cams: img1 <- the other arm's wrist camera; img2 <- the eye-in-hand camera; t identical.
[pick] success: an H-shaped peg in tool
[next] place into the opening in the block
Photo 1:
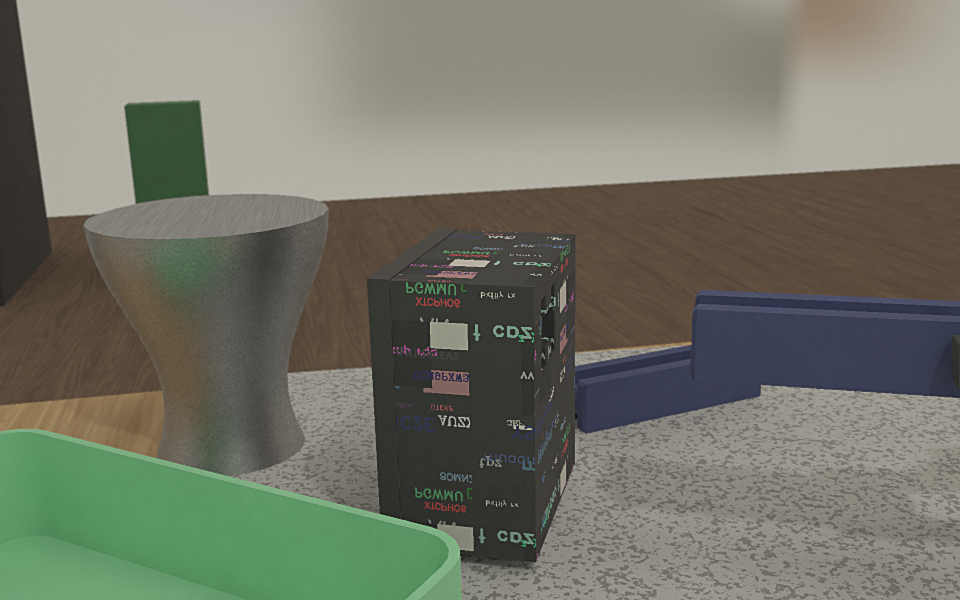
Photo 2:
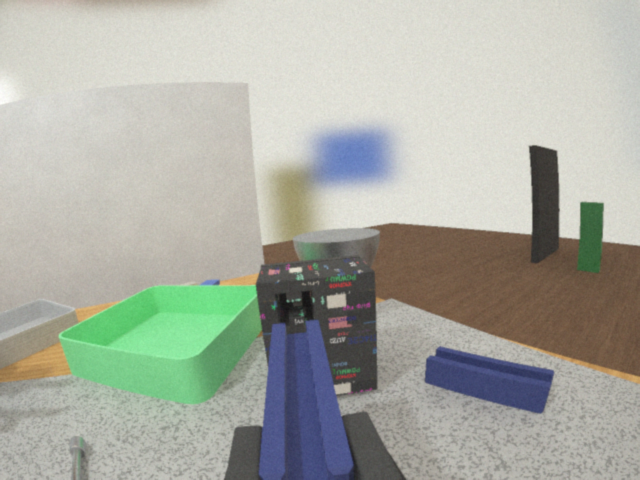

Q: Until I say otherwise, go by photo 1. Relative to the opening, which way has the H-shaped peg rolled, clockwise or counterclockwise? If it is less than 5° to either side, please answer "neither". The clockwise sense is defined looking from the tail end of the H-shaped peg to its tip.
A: neither

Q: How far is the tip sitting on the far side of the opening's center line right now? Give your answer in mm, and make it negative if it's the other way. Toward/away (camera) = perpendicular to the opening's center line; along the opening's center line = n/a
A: -0.2
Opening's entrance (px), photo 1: (548, 326)
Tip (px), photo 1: (693, 333)
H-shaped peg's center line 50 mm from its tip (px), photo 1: (887, 344)
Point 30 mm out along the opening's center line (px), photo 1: (654, 332)
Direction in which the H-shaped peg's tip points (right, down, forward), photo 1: [-0.97, -0.05, 0.25]
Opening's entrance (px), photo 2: (295, 309)
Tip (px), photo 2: (297, 341)
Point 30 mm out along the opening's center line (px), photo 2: (297, 331)
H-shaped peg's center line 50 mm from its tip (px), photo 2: (302, 410)
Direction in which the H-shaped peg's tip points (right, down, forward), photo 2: [-0.07, -0.15, 0.99]
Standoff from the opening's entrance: 40.5 mm
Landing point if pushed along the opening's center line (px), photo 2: (295, 309)
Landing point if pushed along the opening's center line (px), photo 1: (548, 326)
